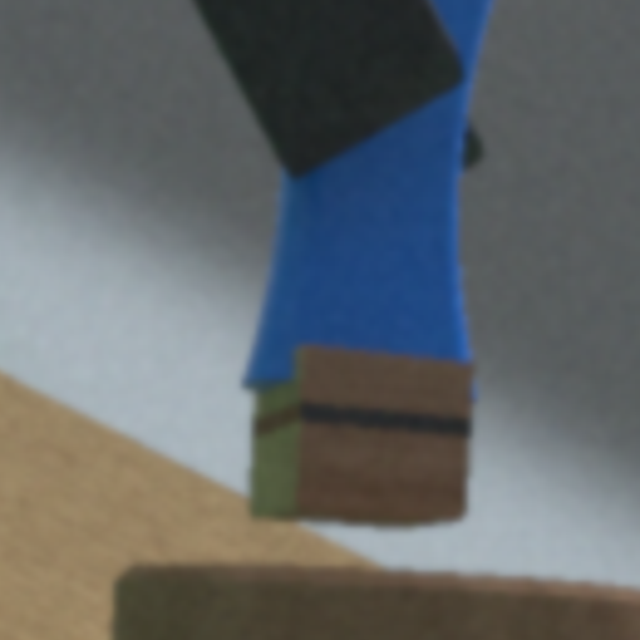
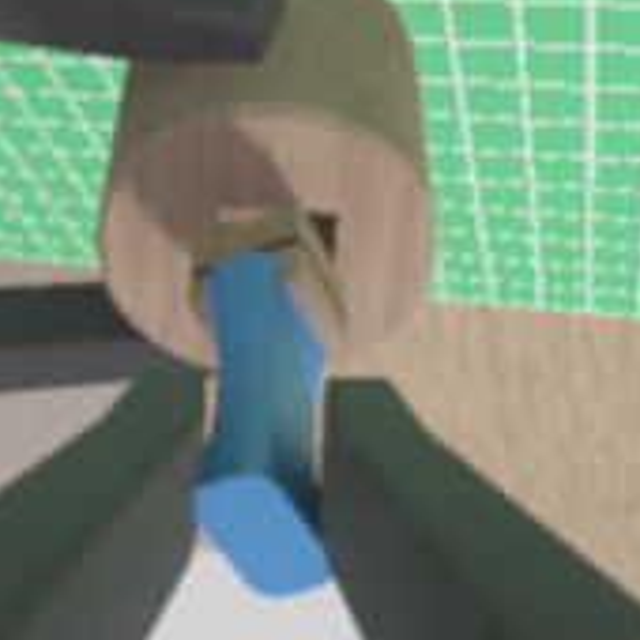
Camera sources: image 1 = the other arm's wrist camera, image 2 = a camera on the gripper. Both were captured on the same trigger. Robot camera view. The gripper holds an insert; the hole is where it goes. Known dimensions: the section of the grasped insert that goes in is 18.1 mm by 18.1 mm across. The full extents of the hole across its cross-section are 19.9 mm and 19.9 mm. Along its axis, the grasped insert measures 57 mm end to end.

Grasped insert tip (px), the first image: (353, 520)
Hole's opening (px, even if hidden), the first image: (394, 581)
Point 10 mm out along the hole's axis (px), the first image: (398, 485)
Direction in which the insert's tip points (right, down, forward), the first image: [-0.05, 1.00, 0.03]
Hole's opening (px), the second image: (274, 259)
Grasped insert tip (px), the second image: (271, 261)
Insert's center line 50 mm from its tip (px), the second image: (263, 499)
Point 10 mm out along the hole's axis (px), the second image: (273, 298)
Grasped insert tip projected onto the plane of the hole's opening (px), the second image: (271, 237)
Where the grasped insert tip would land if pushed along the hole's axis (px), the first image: (351, 579)
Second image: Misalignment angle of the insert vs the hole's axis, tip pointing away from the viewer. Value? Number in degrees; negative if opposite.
0
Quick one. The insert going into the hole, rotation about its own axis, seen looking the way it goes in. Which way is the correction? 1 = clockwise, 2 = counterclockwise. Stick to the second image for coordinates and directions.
1
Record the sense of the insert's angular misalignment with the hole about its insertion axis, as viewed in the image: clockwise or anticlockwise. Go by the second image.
anticlockwise
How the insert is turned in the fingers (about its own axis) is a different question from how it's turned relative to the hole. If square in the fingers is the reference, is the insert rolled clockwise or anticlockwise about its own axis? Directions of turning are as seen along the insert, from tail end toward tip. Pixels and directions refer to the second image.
Anticlockwise
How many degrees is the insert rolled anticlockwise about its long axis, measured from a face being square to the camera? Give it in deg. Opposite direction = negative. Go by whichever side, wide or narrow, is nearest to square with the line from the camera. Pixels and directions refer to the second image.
27
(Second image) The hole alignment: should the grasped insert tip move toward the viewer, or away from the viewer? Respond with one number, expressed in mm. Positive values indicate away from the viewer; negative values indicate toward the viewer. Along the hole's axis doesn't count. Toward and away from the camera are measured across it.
4.5
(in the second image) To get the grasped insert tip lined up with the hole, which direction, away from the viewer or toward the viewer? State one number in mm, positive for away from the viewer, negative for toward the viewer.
4.5
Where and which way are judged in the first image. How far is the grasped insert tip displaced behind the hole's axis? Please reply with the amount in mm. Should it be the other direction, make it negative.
0.1
